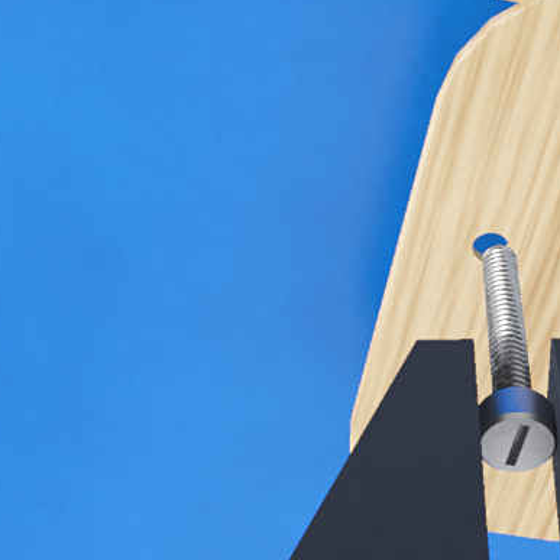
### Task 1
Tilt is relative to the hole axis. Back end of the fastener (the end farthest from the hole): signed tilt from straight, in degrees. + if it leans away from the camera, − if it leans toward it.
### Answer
-2°

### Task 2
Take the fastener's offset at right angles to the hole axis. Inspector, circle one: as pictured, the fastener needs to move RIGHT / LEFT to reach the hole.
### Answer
Left

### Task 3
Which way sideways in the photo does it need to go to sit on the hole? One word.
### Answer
left

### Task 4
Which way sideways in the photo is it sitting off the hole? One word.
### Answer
right

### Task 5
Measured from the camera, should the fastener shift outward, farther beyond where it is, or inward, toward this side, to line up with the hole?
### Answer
Outward

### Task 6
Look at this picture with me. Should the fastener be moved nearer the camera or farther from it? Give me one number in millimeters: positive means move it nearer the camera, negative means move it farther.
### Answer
-7.0 mm

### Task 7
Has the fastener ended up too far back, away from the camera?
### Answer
No
